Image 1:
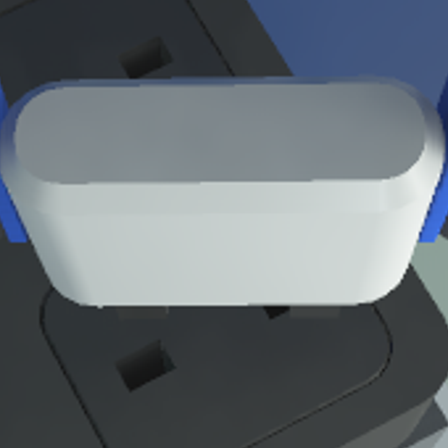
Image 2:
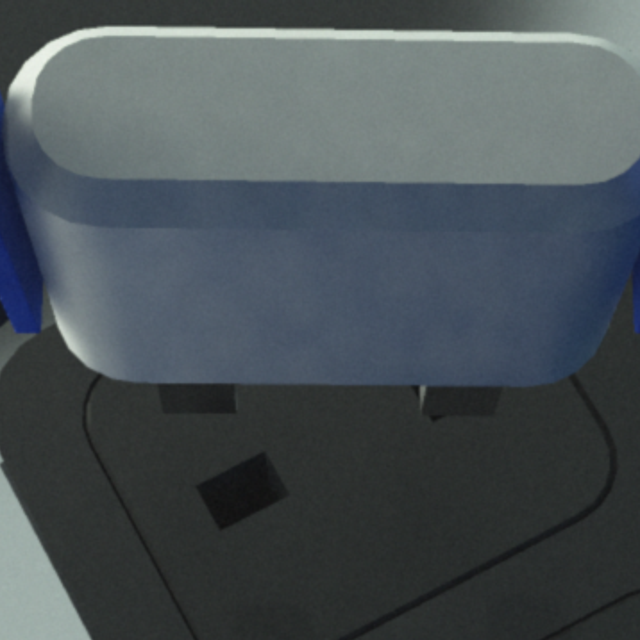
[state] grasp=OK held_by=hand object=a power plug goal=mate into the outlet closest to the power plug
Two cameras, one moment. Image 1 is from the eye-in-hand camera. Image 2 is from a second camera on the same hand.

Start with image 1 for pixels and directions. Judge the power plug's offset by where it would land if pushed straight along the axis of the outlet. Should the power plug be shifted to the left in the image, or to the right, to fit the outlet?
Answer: It should be shifted to the left.
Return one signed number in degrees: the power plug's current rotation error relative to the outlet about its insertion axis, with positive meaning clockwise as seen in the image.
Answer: 28
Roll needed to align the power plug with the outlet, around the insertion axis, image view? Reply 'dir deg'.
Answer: ccw 28
